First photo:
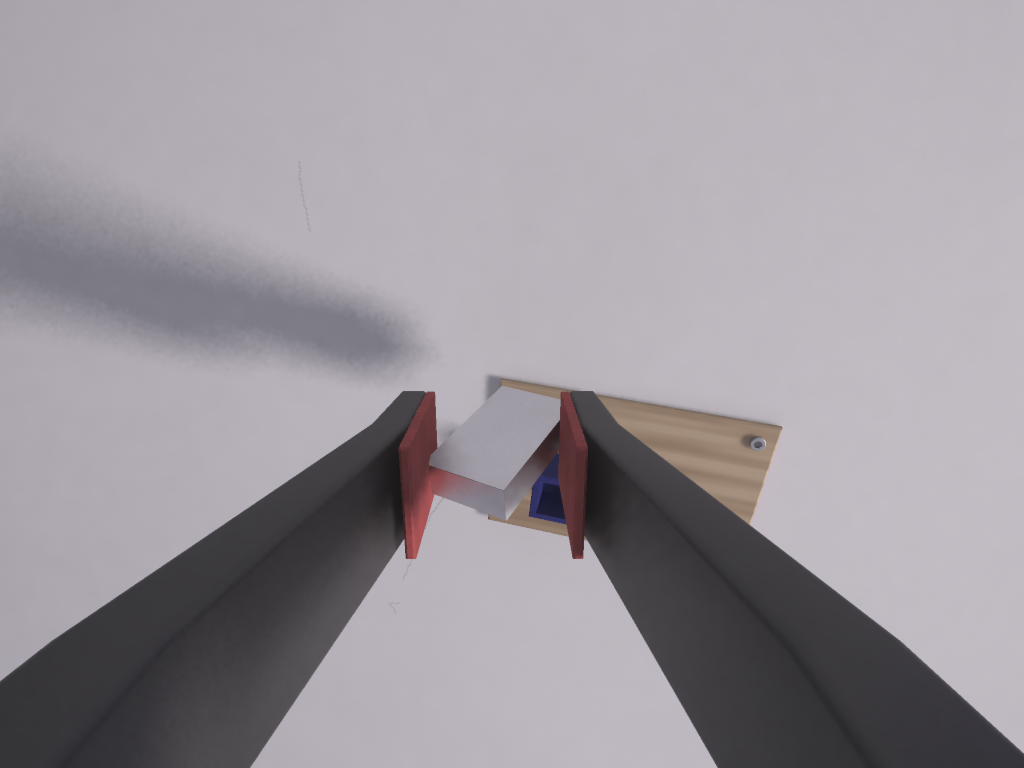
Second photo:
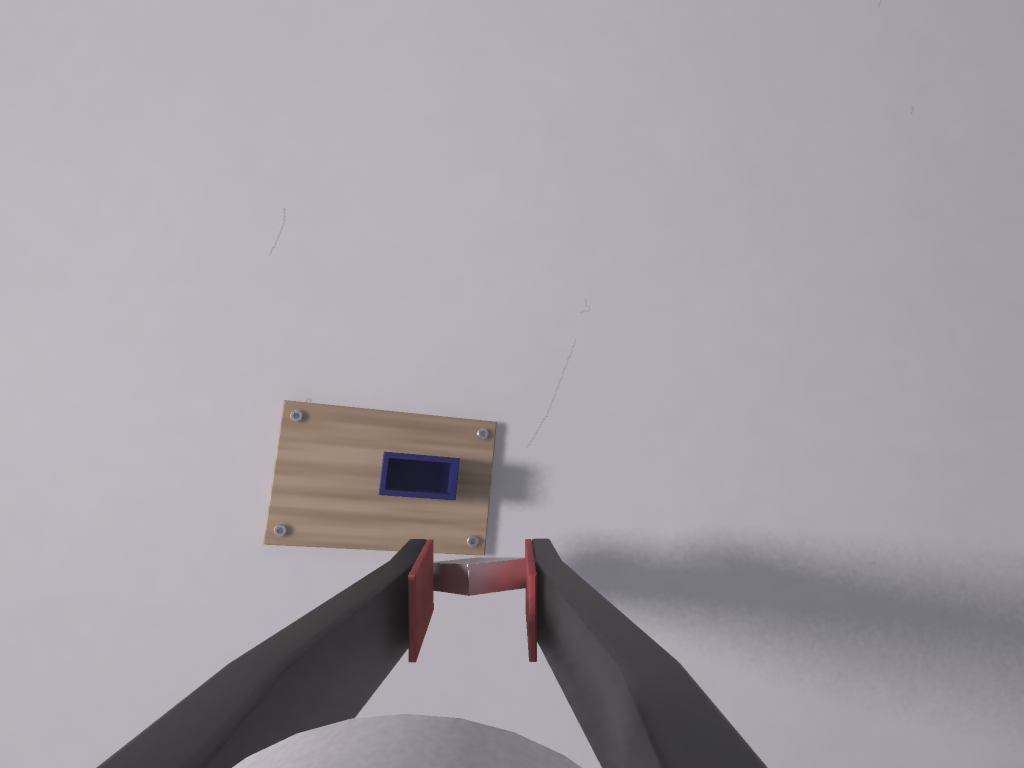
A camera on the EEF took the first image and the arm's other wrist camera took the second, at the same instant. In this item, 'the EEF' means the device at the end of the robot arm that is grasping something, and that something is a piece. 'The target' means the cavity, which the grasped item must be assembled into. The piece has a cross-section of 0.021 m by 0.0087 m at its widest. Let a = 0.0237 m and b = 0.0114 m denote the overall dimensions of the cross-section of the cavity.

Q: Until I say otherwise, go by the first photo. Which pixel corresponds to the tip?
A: (537, 407)

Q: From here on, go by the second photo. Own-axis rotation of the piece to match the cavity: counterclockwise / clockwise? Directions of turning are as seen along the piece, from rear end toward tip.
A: clockwise

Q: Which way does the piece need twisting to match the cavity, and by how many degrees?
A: Clockwise, 6°

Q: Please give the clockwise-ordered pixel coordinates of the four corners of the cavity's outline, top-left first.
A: (388, 457), (453, 463), (450, 494), (384, 489)

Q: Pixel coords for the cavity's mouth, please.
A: (420, 476)

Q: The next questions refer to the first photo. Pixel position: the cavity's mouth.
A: (577, 505)

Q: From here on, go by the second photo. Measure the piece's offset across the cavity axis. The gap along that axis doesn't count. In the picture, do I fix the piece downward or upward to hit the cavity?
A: Fix it upward in the picture.

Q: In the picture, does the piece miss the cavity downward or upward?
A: It misses downward in the picture.

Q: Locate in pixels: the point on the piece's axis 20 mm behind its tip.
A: (477, 574)

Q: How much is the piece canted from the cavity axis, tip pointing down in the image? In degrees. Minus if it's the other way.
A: 9

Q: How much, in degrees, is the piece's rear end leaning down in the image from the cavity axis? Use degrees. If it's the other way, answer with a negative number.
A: -9

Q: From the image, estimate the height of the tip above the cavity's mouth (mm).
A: 5.3

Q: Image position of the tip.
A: (452, 572)

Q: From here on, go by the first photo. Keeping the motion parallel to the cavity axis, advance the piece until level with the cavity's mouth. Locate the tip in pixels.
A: (540, 399)

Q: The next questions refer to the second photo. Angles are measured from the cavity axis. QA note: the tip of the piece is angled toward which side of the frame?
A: Left

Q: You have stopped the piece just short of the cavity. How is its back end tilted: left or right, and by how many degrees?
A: Right, 17°

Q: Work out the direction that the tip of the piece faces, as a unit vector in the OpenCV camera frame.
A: [-0.49, 0.26, 0.83]

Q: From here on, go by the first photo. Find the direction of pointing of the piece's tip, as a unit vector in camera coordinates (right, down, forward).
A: [0.49, -0.48, 0.73]

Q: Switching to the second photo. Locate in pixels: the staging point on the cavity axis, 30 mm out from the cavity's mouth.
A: (425, 480)

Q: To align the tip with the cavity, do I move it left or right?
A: left

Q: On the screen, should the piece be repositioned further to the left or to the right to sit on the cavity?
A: It should be repositioned further to the left.

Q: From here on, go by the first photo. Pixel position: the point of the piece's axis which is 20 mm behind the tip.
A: (499, 450)

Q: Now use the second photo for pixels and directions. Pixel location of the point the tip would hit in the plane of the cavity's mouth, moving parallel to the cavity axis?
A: (450, 569)
